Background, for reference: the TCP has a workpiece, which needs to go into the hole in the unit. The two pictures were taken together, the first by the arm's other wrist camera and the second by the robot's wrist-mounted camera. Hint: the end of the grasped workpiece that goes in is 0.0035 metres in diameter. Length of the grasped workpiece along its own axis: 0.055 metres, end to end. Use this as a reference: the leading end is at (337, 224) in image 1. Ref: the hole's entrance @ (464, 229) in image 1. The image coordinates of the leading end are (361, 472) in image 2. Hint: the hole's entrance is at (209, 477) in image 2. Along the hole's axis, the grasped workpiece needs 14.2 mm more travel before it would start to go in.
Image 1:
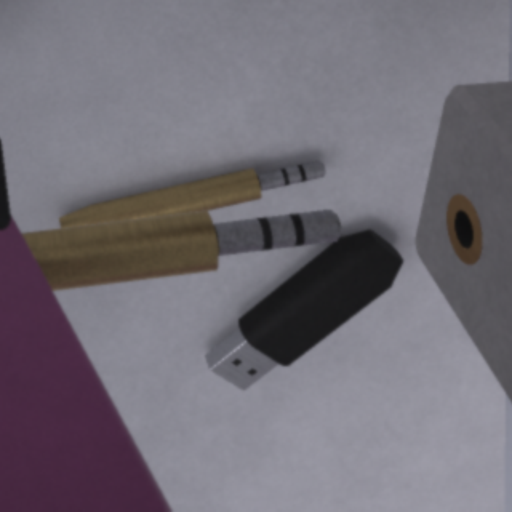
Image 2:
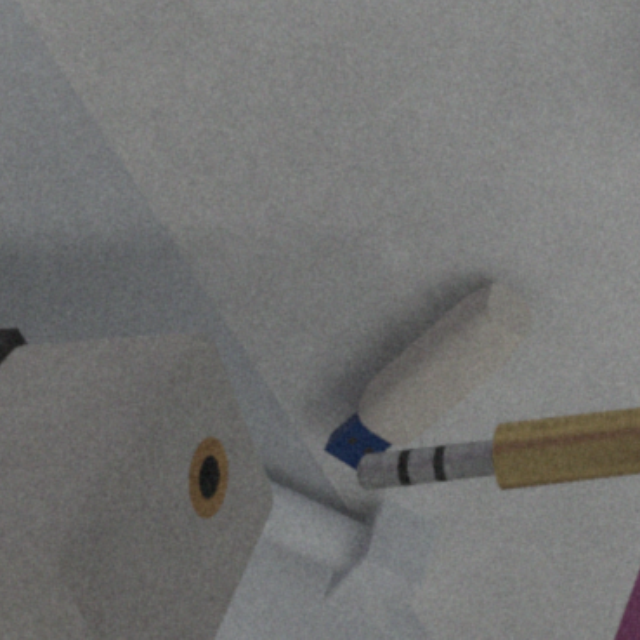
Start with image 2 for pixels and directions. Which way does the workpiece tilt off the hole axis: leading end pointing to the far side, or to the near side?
far side
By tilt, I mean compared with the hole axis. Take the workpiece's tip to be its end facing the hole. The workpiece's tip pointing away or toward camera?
away
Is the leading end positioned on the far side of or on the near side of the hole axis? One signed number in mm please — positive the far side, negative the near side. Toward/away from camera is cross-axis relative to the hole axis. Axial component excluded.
1.5
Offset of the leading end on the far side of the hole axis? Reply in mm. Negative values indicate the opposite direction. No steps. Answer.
1.5
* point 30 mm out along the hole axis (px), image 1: (195, 251)
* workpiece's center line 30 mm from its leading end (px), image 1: (64, 258)
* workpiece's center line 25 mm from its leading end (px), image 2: (611, 443)
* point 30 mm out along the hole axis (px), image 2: (517, 451)
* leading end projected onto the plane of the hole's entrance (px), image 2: (216, 485)
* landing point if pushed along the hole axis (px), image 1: (464, 214)
